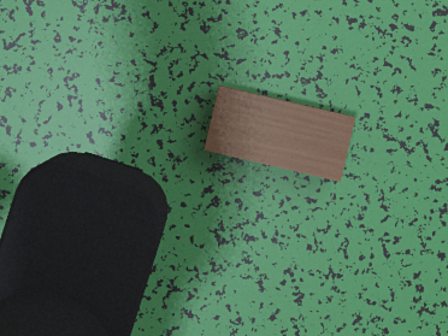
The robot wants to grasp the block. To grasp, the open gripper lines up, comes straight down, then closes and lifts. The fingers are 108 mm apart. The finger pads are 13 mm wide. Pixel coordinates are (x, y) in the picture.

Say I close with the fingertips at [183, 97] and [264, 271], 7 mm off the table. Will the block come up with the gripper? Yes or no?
No
